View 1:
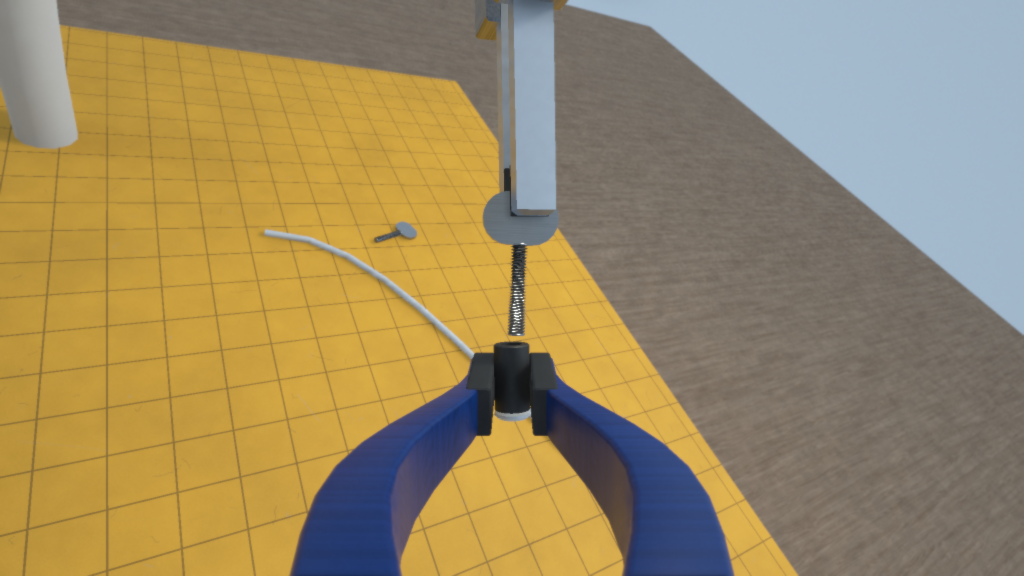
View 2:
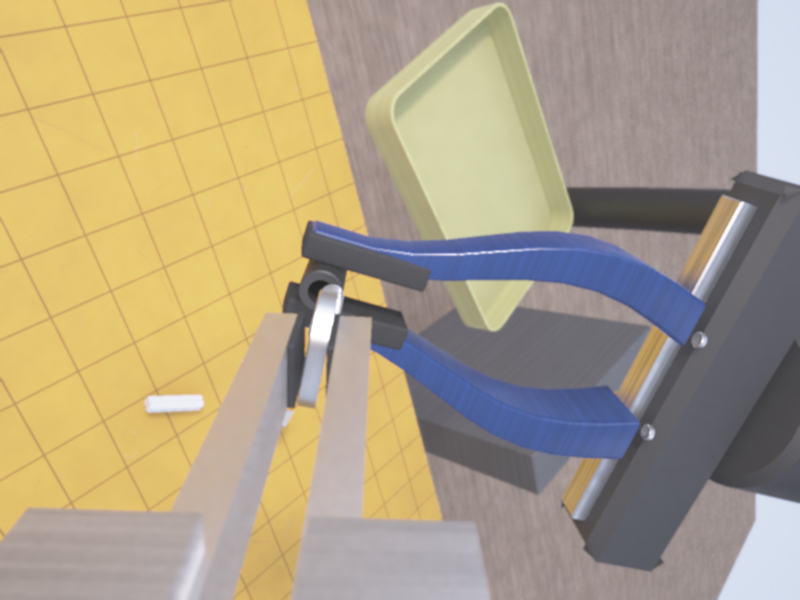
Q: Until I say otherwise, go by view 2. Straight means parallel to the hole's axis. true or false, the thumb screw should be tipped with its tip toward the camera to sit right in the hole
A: true
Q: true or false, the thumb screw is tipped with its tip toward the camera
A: false
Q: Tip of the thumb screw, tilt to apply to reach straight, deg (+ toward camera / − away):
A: 3°
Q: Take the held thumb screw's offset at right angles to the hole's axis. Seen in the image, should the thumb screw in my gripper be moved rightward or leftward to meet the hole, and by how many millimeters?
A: Leftward, 3.2 mm
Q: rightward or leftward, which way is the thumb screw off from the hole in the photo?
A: rightward
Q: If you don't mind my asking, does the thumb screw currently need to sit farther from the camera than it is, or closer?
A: farther
